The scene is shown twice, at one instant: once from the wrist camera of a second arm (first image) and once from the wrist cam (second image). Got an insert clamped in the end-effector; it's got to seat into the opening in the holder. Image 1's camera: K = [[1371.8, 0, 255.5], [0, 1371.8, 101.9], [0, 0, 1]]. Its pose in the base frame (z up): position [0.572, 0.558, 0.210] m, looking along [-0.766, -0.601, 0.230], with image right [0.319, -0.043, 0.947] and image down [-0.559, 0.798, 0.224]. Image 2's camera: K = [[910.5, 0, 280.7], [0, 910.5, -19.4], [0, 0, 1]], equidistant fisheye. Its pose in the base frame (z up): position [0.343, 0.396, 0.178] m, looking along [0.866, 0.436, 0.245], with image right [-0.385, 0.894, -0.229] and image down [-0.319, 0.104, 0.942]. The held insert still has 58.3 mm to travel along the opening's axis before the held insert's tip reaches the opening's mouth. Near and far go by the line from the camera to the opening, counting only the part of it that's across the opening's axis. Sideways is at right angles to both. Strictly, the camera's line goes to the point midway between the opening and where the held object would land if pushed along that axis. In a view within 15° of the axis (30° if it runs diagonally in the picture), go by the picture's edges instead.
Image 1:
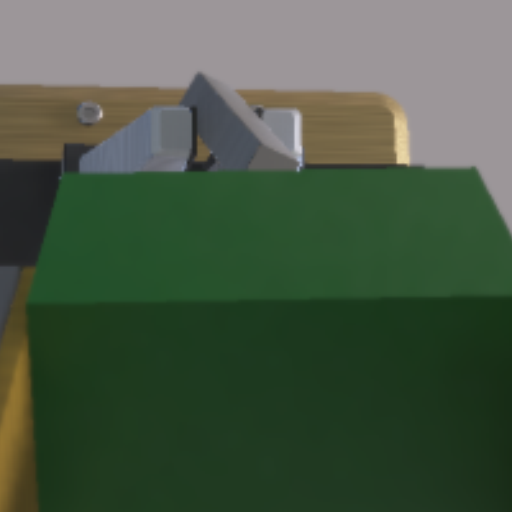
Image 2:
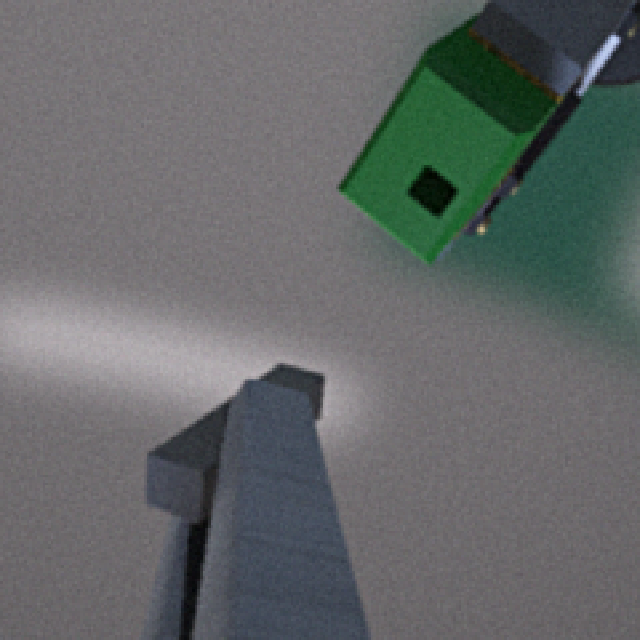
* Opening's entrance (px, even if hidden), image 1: (302, 318)
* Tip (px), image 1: (269, 174)
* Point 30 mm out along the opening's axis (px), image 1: (285, 200)
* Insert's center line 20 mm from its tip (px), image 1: (226, 124)
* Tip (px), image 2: (299, 391)
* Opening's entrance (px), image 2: (432, 191)
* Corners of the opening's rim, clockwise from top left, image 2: (425, 163), (459, 190), (438, 218), (405, 192)
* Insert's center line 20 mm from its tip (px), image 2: (226, 448)
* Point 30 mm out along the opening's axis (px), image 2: (355, 265)
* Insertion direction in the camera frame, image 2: [0.54, -0.21, 0.82]
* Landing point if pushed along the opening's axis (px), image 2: (465, 213)
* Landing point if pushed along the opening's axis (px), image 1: (294, 389)

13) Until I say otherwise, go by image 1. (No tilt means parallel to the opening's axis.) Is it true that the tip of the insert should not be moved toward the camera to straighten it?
No

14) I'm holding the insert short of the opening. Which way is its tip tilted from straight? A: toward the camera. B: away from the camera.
B

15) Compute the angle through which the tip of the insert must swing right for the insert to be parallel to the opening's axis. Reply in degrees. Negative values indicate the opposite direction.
-16

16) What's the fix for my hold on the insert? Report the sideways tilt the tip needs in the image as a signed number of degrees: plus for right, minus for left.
-16°

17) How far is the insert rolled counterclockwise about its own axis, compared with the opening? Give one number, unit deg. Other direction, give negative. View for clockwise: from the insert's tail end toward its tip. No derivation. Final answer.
31

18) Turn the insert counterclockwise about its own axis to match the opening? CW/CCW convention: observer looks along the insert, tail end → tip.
No

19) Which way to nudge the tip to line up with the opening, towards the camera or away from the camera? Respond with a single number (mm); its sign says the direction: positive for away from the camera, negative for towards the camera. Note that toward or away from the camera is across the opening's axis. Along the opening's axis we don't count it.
-7.4

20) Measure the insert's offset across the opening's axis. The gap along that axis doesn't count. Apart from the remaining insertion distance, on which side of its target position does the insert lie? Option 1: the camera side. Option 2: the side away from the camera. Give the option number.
2

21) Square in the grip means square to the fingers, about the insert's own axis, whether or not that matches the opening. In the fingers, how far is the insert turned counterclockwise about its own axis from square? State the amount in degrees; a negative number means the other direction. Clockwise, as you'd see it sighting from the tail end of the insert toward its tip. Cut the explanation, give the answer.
27

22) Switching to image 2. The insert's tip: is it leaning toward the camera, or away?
away

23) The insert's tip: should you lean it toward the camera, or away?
toward
